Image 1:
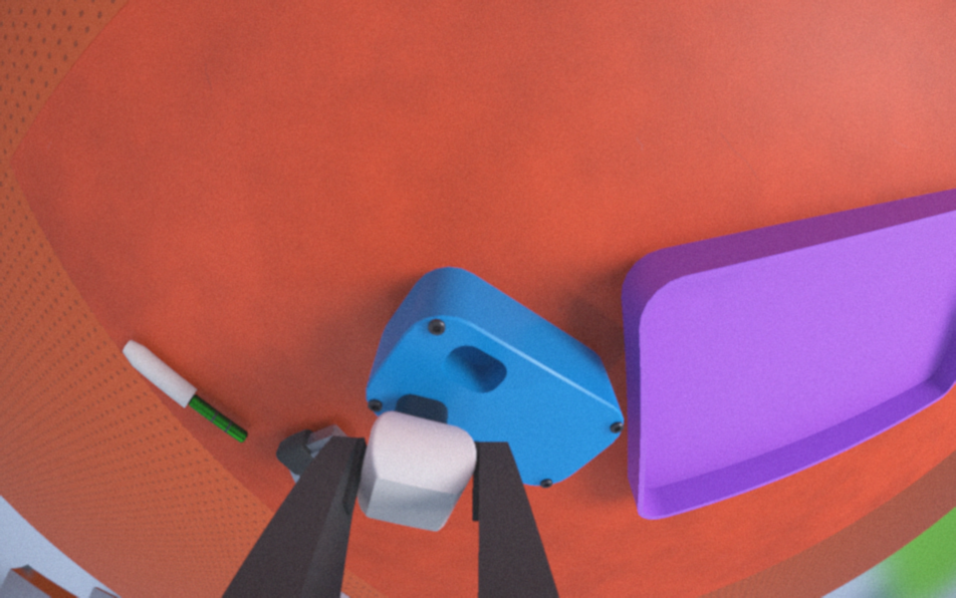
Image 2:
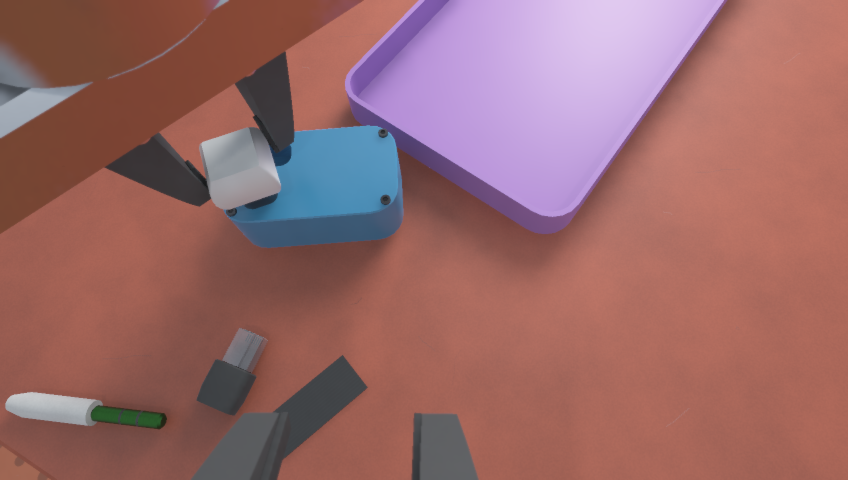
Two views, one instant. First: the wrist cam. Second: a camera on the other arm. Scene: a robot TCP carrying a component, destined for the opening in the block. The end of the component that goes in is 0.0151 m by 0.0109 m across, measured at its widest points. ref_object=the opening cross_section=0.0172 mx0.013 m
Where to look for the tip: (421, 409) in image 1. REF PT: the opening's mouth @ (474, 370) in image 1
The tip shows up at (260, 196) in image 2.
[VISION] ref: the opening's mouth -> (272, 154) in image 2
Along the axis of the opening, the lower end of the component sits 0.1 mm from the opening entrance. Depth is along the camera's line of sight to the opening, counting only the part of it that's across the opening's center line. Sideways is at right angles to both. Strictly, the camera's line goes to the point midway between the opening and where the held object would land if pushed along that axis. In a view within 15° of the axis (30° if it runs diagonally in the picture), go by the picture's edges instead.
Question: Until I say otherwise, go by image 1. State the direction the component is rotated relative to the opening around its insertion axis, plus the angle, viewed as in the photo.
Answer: counterclockwise, 17°
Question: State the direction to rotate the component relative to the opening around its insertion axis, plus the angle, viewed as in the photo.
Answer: clockwise, 17°
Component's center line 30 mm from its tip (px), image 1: (410, 494)
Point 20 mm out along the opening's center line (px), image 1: (474, 424)
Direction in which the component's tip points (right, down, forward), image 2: [0.04, 0.39, 0.92]
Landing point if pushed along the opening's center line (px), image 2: (260, 196)
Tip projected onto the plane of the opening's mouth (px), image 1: (421, 409)
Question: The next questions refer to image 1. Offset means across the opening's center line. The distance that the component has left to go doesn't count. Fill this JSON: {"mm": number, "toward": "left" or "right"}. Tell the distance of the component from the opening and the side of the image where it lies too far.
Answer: {"mm": 13.9, "toward": "left"}
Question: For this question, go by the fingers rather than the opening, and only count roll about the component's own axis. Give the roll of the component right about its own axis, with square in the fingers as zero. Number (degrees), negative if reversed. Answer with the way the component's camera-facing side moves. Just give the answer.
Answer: 19
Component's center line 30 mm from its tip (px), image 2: (233, 159)
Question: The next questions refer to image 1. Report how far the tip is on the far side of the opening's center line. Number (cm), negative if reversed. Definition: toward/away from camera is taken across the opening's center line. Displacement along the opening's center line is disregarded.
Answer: 1.61
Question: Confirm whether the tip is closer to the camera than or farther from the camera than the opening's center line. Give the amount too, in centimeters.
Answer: Farther, 1.61 cm
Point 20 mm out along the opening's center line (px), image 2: (257, 127)
